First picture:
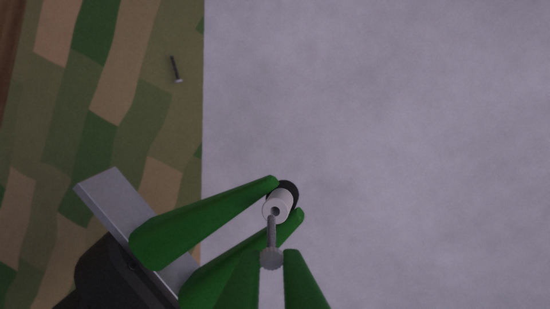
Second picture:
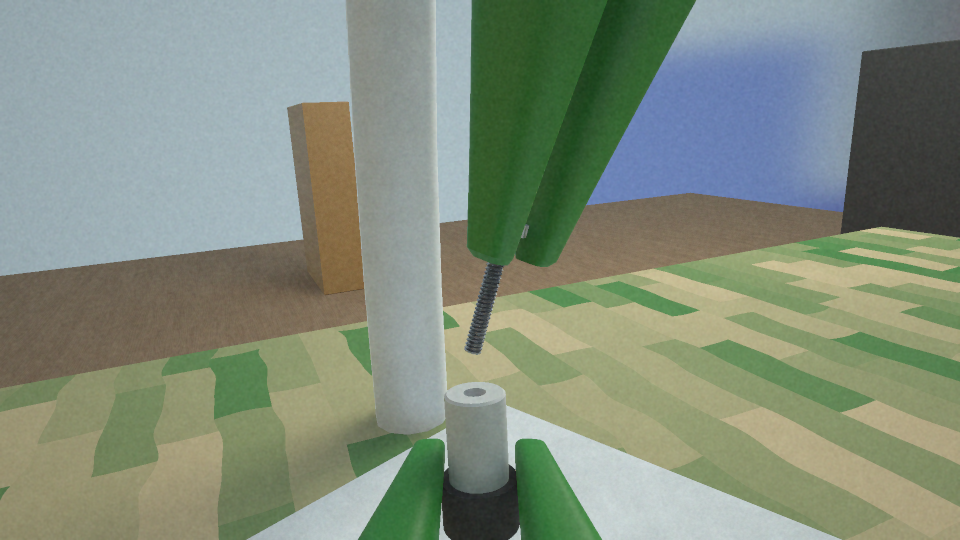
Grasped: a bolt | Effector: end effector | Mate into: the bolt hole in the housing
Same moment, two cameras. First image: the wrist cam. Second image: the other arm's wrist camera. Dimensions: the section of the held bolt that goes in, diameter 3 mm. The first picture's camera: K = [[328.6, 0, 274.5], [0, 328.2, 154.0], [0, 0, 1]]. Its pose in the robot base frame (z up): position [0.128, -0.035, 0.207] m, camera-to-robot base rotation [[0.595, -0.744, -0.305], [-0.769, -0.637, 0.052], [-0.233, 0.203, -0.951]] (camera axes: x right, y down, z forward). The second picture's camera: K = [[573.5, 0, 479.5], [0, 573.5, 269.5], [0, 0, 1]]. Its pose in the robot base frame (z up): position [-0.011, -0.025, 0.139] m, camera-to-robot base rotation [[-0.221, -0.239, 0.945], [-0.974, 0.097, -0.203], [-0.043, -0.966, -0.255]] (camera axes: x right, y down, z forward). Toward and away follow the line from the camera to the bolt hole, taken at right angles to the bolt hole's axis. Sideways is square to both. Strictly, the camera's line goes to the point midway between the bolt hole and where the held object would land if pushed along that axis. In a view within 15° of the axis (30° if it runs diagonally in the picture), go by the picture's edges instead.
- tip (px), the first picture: (271, 217)
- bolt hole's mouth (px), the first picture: (274, 211)
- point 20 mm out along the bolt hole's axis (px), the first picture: (264, 231)
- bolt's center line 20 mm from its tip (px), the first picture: (271, 255)
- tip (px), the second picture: (472, 351)
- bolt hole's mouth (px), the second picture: (474, 392)
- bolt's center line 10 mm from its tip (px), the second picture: (487, 294)
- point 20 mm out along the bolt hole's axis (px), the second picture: (468, 274)
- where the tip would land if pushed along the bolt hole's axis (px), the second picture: (474, 392)
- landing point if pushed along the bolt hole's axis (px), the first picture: (274, 211)
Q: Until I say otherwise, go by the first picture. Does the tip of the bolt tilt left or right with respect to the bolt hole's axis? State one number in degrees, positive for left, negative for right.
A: 15.4
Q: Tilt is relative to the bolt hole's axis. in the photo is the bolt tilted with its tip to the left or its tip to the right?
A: left
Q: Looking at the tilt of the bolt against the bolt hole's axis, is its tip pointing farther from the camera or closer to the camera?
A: closer
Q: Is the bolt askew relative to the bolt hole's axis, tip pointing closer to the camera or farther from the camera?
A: closer
